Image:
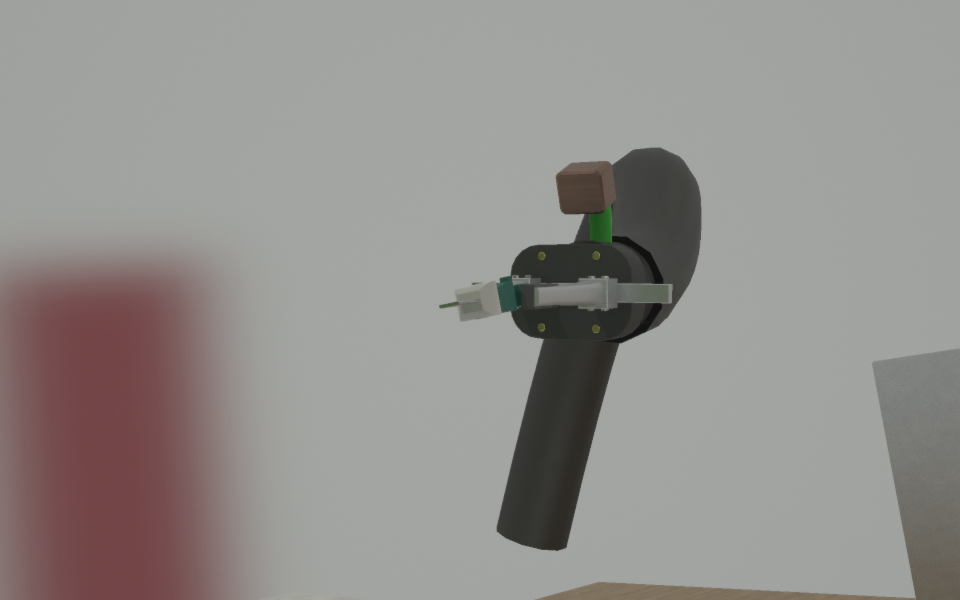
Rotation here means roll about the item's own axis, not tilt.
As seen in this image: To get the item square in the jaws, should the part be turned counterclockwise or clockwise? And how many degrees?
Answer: Clockwise, 11°

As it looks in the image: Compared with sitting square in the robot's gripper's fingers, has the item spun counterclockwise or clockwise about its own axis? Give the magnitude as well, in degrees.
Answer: Counterclockwise, 11°
